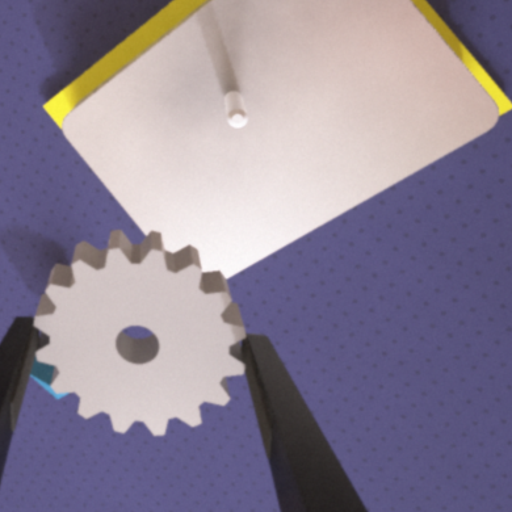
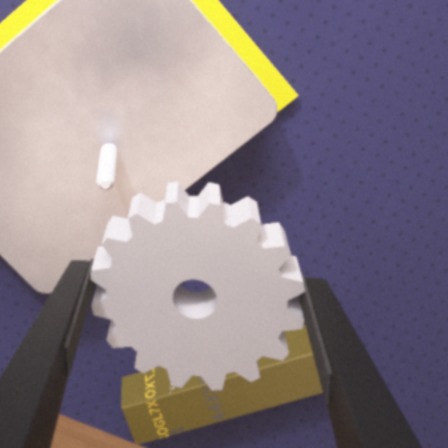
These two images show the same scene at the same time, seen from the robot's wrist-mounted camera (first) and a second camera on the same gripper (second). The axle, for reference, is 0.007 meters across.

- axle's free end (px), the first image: (237, 119)
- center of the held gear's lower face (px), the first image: (137, 320)
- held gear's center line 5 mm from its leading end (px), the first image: (137, 337)
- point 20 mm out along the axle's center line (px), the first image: (241, 138)
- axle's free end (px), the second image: (105, 184)
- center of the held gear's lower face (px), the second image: (195, 273)
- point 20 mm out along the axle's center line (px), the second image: (101, 215)
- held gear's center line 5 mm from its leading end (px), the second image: (194, 290)
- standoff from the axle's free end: 77.7 mm
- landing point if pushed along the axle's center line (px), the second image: (170, 125)
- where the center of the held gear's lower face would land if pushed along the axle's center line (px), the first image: (165, 175)
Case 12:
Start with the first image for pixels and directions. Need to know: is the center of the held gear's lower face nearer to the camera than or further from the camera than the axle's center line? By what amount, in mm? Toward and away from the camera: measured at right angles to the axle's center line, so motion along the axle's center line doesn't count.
further, 23.8 mm
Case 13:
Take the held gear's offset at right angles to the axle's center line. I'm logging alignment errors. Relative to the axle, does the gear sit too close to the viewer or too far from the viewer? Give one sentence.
It sits too far from the viewer.
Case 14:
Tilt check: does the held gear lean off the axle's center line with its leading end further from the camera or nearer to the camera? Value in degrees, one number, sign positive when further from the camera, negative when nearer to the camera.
+1
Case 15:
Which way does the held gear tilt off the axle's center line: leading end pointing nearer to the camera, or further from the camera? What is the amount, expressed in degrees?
further, 1°
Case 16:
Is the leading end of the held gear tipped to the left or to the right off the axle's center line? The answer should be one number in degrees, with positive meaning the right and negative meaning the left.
-7
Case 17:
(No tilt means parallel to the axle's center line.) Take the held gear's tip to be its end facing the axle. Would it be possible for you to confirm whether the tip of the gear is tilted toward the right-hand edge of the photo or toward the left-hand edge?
It is tilted toward the left-hand edge.
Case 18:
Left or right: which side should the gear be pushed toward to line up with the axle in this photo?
right
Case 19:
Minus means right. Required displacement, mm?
-25.4 mm
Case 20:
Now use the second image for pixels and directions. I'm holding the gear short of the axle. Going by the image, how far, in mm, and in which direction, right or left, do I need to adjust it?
25.1 mm, left
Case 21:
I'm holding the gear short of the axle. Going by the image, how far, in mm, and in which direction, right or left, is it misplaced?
25.1 mm, right
